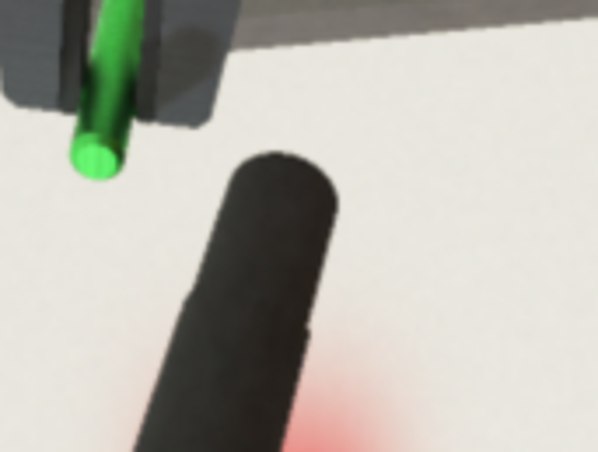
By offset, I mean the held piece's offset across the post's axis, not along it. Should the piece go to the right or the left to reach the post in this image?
The left
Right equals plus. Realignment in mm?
-20.9 mm
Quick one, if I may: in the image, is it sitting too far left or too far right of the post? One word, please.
right
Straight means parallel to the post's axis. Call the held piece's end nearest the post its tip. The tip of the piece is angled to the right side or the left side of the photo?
It is angled to the right side.
